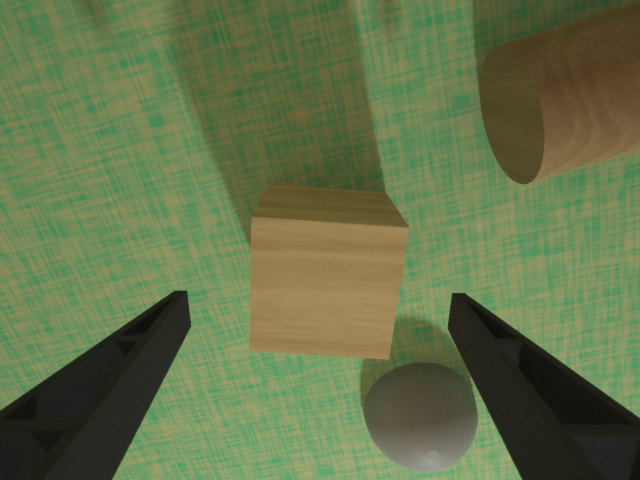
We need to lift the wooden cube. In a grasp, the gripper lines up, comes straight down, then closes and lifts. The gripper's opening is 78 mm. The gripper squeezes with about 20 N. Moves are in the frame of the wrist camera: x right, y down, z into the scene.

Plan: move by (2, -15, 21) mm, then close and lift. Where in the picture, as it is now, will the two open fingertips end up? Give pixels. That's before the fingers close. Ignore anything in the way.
(213, 256) and (435, 258)

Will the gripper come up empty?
No.
